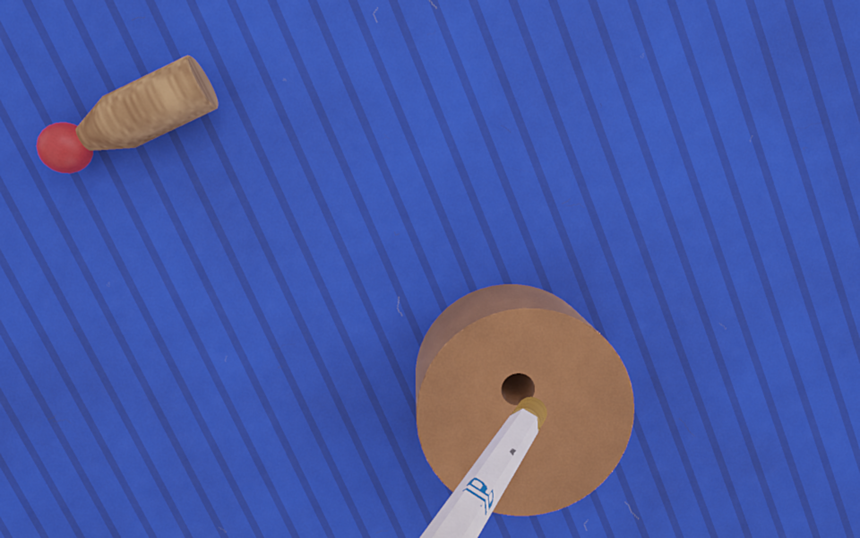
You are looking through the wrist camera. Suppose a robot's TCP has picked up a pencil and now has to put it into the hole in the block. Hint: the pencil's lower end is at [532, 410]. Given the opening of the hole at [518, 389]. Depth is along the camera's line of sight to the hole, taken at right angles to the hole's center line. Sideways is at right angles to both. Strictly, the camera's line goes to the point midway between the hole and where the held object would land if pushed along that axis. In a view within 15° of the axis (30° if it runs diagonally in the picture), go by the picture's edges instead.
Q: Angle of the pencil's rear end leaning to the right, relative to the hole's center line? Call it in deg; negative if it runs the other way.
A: -18.3

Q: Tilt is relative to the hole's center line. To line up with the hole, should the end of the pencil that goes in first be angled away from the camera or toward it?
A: toward

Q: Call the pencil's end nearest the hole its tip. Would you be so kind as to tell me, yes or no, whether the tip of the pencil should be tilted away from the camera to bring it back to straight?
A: No

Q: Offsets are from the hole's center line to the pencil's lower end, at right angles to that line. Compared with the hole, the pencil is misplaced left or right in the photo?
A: Right

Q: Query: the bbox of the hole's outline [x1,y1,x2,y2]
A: [501, 373, 534, 405]

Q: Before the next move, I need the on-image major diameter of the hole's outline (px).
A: 34 px

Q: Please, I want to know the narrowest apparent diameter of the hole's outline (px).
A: 32 px

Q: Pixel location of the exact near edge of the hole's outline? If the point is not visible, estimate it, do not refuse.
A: [511, 374]

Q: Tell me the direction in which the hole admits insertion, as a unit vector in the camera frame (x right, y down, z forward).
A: [-0.03, -0.18, 0.98]

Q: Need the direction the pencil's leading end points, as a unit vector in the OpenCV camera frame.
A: [0.34, -0.12, 0.93]

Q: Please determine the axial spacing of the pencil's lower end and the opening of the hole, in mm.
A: 21.4 mm

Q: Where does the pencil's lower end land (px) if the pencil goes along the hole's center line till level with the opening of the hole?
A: [521, 387]

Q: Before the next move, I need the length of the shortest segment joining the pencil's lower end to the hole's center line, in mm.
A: 1.4 mm
